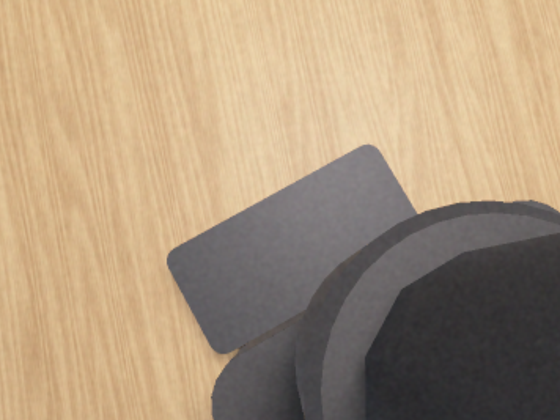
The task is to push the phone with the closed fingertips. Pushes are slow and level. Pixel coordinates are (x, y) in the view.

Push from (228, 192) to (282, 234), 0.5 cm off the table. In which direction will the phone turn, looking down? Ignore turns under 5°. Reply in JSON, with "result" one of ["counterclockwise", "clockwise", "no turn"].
{"result": "no turn"}
